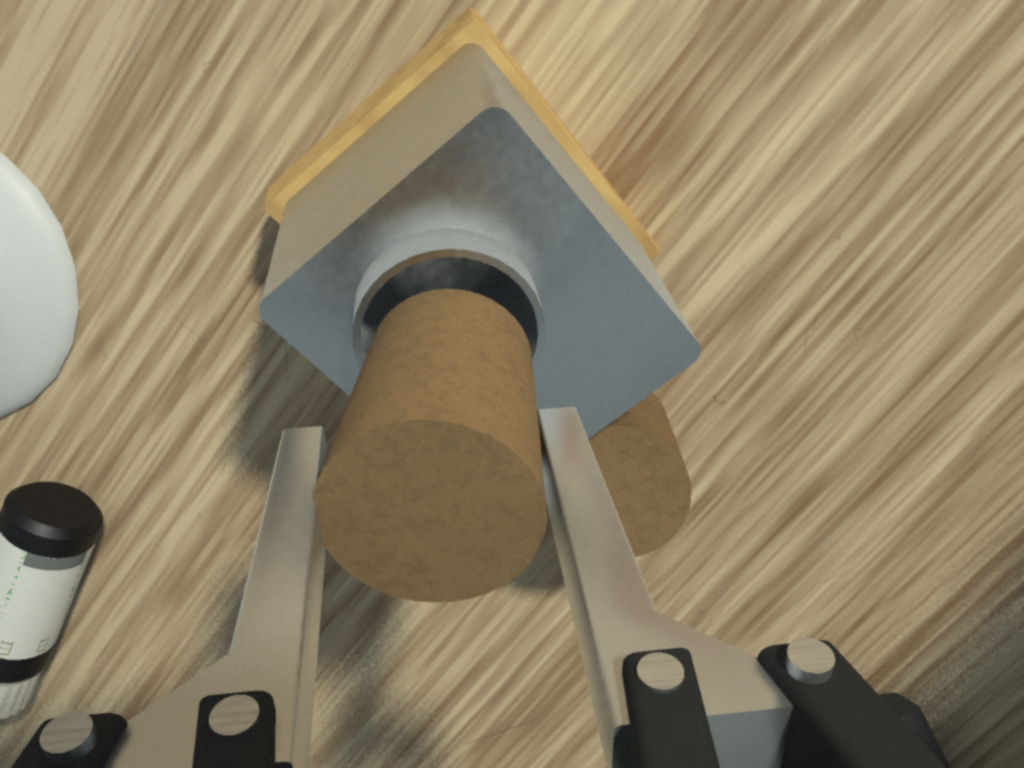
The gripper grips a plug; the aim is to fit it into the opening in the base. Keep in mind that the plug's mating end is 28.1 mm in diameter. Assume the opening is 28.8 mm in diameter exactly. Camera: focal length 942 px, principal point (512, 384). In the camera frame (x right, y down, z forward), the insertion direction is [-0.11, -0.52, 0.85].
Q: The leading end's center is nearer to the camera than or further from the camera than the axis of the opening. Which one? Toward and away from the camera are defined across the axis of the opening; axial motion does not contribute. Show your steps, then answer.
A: Leading end at (451, 361), opening at (450, 338)
Gap along the axis ≈ 1.8 mm
Pushed straight in, it lands at (450, 355)
Its miss has a component of 17.1 px further from the camera
Scale that way ≈ 5.35 px/mm
Offset = 17.1 / 5.35 = 3.2 mm
Answer: Further
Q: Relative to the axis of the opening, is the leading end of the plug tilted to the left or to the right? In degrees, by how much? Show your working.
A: Leading end at (451, 361)
30 mm back along its center line: (436, 472)
If it were straight, that would be at (464, 471)
The difference has a component of 28.4 px to the left
At about 7.4 px/mm, that's 28.4 / 7.4 = 3.8 mm
Its back end leans asin(3.8 / 30) = 7° that way, so its leading end points to the right
Answer: 7 degrees right
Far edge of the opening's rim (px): (459, 412)
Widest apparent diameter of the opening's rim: 177 px
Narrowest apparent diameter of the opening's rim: 155 px
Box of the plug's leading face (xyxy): [371, 289, 531, 427]
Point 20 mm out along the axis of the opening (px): (458, 404)
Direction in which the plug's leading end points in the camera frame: [0.01, -0.52, 0.85]
